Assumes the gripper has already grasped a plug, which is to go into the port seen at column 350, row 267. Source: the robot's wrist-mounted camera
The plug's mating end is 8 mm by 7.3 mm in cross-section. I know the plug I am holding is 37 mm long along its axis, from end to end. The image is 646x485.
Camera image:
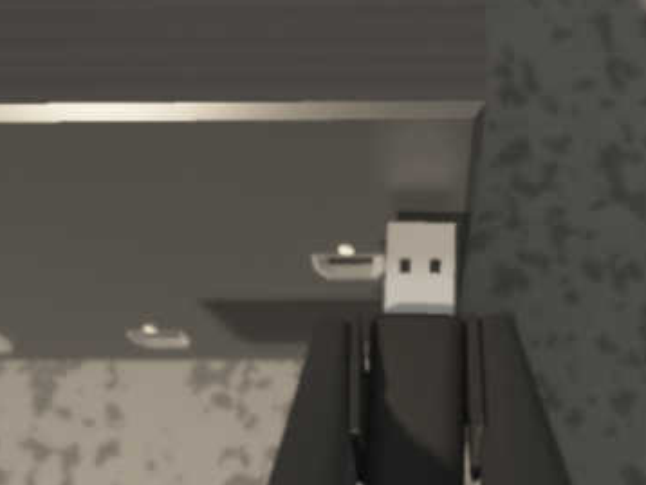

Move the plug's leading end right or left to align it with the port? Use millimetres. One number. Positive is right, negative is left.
-9
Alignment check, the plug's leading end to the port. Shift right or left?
left
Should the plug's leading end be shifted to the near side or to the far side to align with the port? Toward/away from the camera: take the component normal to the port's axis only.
far side
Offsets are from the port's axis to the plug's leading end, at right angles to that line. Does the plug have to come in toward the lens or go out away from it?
out
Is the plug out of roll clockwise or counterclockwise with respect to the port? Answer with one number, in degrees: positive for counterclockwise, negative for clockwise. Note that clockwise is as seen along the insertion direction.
0
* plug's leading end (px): (421, 233)
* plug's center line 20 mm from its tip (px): (416, 391)
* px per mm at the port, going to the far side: 2.6
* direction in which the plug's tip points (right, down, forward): [0.03, -0.97, 0.23]
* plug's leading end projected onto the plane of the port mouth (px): (421, 217)
